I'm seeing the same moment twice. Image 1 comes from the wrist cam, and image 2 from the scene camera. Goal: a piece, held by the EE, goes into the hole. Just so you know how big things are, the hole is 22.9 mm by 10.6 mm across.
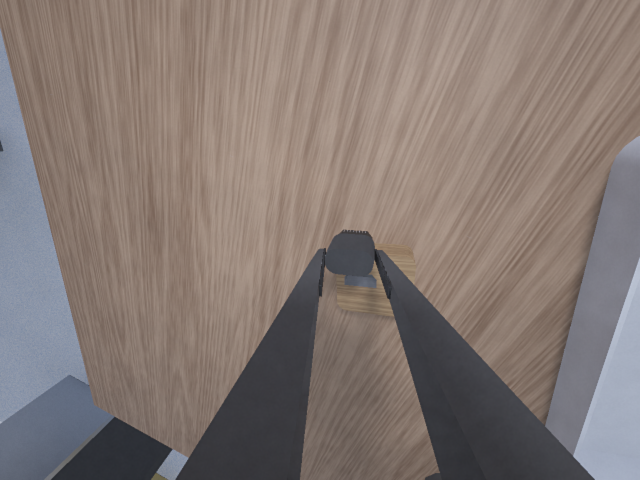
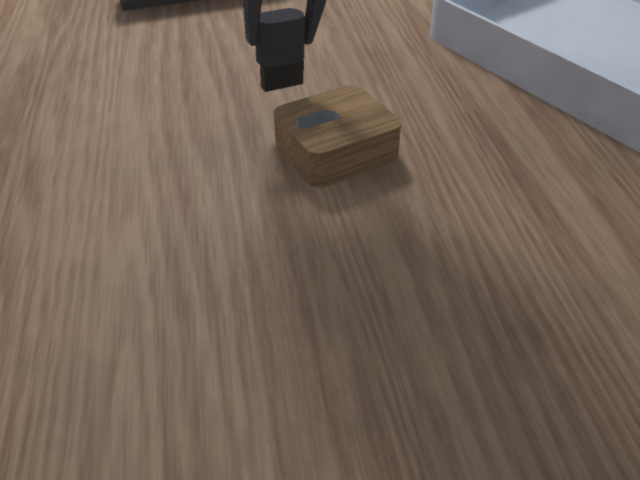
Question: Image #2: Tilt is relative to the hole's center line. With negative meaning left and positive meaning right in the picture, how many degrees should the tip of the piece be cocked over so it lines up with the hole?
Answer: 2°
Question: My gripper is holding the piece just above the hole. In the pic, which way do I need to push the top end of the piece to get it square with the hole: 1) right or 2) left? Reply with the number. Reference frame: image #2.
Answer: 2
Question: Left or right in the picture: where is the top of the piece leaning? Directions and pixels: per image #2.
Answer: Right
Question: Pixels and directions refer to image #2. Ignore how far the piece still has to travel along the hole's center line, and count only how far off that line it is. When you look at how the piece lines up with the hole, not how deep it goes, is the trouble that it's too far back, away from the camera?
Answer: Yes
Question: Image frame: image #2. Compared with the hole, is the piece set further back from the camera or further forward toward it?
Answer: Further back
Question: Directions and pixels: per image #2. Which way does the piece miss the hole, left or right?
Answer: left
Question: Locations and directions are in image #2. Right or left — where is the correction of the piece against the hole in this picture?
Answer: Right
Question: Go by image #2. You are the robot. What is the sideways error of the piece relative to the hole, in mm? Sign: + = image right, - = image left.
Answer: -17.9 mm
